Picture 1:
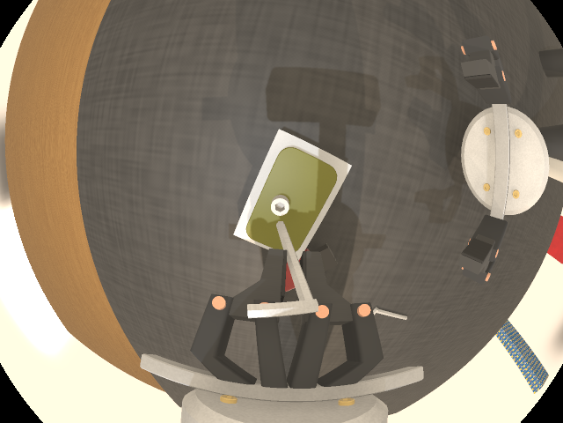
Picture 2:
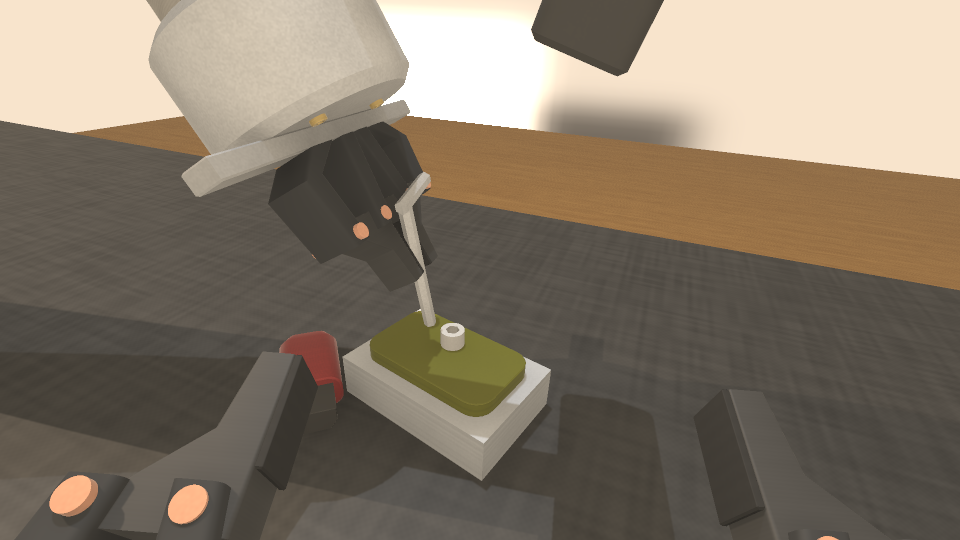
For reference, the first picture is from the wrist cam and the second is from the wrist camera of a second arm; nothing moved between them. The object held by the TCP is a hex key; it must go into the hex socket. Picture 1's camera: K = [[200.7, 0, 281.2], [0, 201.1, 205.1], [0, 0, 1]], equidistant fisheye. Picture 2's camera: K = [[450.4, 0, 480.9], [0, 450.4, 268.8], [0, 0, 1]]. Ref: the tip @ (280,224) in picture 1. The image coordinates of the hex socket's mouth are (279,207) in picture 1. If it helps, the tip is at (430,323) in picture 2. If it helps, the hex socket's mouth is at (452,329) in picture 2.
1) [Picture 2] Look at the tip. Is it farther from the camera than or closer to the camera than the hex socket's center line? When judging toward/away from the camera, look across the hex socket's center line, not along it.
Farther

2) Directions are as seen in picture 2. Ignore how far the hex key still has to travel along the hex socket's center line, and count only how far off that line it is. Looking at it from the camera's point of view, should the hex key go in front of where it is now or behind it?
front

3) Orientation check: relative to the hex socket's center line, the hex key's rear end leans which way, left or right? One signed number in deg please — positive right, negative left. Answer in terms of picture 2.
-8.0

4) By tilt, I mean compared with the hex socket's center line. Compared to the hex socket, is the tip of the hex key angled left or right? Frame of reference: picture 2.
Right.

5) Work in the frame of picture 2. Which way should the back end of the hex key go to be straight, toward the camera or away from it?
Away from the camera, by 9.6°.

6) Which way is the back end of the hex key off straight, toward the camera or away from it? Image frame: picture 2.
Toward the camera, by 9.6°.

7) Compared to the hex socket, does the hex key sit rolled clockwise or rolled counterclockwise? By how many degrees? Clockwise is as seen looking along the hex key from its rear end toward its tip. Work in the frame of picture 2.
Counterclockwise, 20.5°

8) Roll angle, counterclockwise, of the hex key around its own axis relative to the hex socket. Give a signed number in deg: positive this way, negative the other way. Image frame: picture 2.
20.5

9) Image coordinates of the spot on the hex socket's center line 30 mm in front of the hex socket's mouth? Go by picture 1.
(277,234)

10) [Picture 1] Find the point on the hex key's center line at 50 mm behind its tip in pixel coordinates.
(306,300)

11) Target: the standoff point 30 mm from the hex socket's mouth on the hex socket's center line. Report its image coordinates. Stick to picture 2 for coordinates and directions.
(453,260)

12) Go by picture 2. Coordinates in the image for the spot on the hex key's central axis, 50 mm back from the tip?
(405,211)

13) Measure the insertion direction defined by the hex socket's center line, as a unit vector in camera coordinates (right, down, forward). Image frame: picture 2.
[-0.04, 0.88, 0.47]

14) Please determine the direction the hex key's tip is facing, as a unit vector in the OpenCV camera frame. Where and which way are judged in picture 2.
[0.09, 0.78, 0.61]

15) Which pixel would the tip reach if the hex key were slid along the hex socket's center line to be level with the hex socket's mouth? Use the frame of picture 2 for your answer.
(430,326)

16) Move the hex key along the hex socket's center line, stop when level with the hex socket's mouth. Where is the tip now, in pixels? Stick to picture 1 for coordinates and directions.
(280,223)
